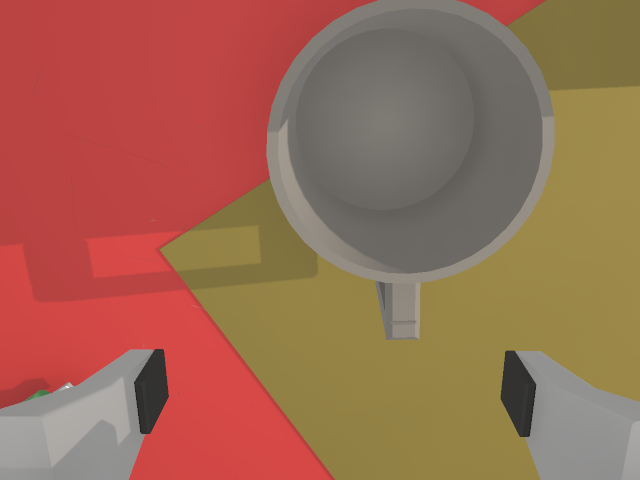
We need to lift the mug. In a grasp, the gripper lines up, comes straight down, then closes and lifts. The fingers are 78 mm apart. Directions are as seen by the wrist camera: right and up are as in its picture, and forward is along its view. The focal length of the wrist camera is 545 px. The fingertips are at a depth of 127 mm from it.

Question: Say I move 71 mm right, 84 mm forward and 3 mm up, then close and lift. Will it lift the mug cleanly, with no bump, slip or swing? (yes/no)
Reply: no

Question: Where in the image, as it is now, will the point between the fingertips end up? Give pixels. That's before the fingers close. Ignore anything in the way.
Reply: (512, 313)
